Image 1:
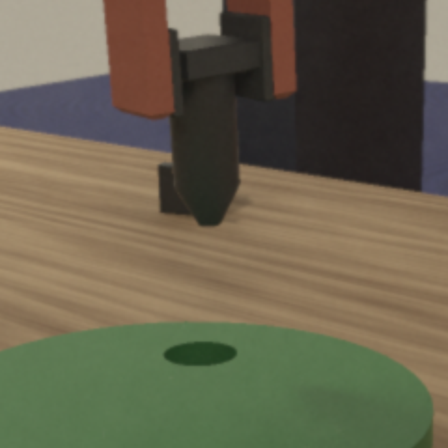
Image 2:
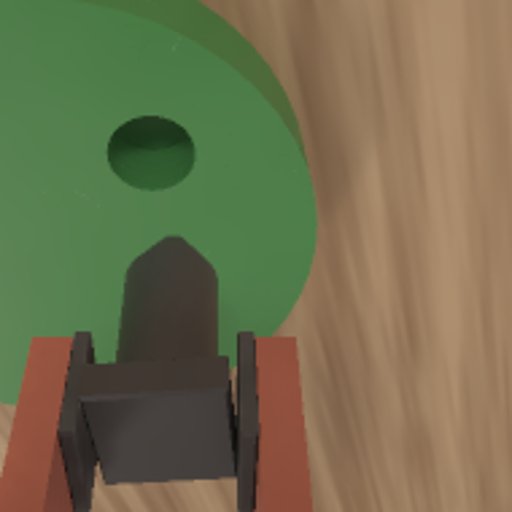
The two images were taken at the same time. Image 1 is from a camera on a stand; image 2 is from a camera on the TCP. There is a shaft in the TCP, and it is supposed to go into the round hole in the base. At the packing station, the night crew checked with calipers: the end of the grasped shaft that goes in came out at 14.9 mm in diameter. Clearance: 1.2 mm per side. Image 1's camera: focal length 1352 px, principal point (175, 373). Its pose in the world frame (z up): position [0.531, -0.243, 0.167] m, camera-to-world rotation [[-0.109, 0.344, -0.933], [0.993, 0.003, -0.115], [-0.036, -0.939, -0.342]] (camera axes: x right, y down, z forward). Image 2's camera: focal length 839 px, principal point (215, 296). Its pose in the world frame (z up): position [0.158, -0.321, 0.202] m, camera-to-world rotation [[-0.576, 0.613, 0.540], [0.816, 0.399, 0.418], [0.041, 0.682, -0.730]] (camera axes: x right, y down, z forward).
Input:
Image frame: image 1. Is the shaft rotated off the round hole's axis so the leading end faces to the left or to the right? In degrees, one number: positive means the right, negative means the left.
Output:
2
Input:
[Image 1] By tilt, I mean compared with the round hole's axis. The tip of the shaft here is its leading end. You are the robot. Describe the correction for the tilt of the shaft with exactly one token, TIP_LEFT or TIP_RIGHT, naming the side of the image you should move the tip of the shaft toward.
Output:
TIP_LEFT
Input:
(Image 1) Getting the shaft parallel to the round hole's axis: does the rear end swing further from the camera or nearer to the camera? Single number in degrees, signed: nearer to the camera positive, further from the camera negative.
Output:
-1
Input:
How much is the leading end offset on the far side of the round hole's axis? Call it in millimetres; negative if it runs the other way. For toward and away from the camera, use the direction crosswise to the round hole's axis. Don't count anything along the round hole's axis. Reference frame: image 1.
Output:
3.2
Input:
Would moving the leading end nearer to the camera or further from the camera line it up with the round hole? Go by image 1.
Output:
Nearer
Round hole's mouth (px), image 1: (200, 353)
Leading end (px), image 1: (209, 224)
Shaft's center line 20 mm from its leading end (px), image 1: (204, 136)
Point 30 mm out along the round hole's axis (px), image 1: (196, 227)
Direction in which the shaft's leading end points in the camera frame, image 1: [0.07, 0.93, 0.36]
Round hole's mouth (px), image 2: (151, 154)
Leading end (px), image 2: (173, 247)
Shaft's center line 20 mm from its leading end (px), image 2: (168, 332)
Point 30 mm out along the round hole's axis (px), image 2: (148, 253)
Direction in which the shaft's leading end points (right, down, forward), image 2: [0.00, -0.68, 0.73]
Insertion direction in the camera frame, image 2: [-0.04, -0.68, 0.73]
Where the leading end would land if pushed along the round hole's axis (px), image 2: (173, 148)
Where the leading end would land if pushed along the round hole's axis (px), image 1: (213, 348)
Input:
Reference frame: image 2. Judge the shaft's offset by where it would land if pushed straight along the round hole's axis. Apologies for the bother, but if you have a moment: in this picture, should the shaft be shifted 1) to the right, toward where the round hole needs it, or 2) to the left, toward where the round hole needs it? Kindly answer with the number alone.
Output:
2
